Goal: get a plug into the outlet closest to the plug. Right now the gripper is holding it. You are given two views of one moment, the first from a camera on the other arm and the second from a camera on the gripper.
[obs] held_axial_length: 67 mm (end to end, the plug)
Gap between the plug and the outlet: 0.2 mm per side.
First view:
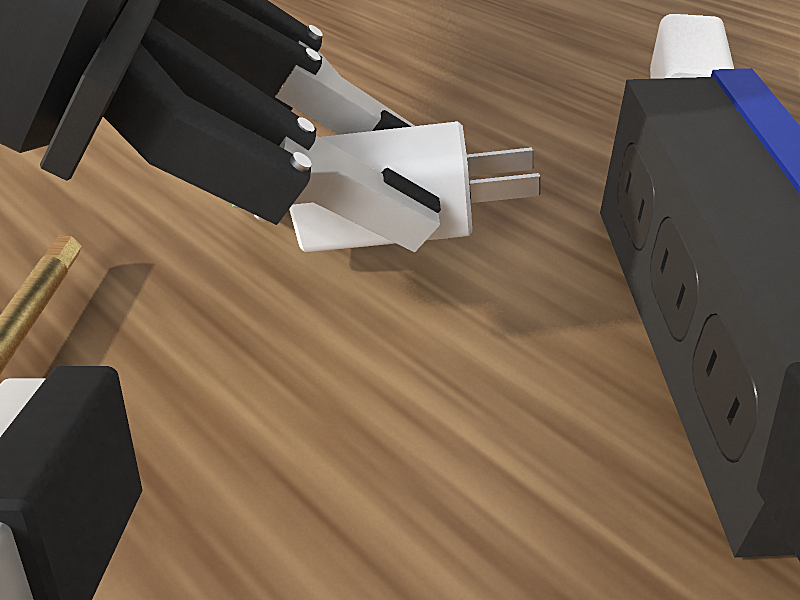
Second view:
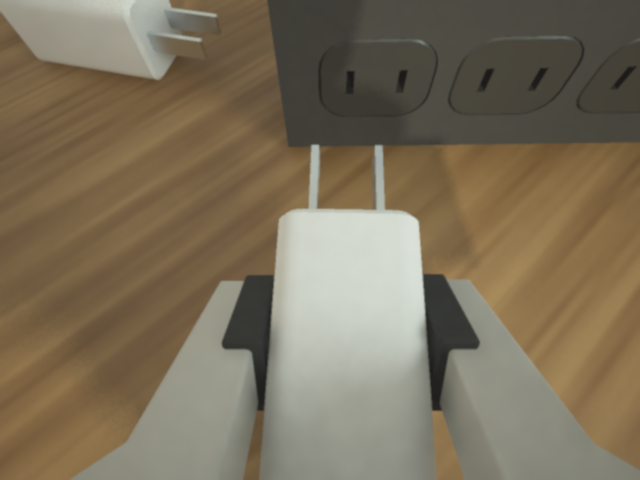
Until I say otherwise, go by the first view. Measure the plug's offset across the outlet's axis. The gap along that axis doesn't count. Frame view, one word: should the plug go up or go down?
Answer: down
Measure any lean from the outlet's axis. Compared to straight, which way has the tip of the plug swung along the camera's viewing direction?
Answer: Toward the camera
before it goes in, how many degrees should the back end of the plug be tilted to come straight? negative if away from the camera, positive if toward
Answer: +5°
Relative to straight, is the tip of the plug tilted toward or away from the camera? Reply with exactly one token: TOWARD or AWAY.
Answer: TOWARD
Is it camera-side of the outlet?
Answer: No.
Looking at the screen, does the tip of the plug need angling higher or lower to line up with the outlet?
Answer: Lower
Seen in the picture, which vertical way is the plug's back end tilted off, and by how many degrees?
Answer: Down, 4°
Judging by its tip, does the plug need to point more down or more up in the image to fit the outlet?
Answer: down
